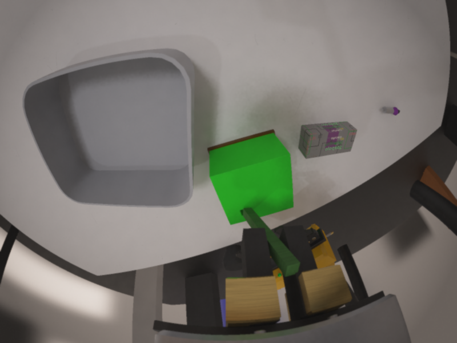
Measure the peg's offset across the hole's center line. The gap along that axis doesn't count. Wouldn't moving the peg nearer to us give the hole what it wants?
No

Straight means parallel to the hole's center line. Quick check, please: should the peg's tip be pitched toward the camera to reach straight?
Yes

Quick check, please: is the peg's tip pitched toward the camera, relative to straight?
No

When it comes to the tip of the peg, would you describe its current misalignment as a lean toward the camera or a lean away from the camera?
Away

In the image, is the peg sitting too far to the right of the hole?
Yes

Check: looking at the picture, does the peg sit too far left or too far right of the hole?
Too far right

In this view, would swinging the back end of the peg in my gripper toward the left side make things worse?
No

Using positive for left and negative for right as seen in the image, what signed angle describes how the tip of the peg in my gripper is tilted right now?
11°
